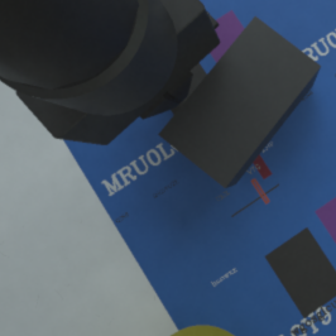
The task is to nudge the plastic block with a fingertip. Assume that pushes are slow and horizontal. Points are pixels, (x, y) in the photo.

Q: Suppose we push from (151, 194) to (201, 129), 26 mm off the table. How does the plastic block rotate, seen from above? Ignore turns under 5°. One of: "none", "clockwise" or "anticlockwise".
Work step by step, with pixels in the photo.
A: In the photo, it goes mostly up.
The center of mass is at (244, 107).
The push's line passes left of the center of mass.
Pushing up, left of the center of mass, turns it clockwise.
Answer: clockwise
